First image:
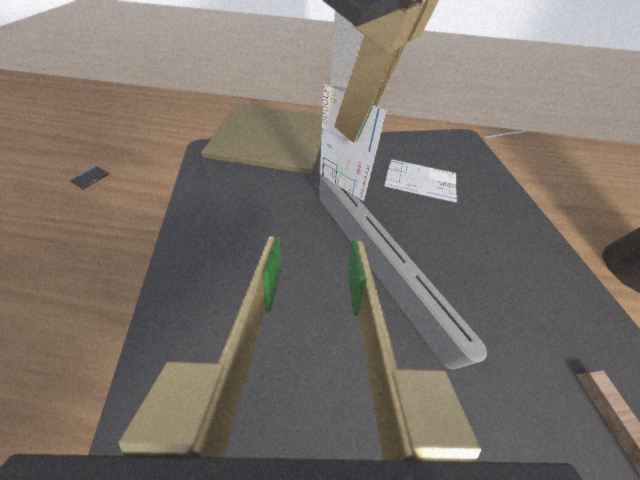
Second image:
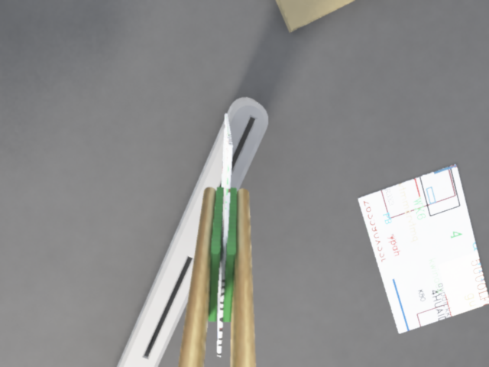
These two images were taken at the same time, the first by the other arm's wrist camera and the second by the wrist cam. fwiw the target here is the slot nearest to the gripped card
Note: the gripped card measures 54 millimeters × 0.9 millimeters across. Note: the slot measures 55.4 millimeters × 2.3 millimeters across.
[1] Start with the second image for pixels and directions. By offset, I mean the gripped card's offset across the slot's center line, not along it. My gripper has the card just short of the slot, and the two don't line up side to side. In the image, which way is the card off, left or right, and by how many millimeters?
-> Left, 2 mm
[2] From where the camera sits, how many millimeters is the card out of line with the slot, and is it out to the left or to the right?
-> 2 mm, to the left
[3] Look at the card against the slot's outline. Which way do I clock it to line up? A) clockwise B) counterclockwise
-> A
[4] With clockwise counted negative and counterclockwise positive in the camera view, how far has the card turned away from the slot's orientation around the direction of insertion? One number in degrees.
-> +21°
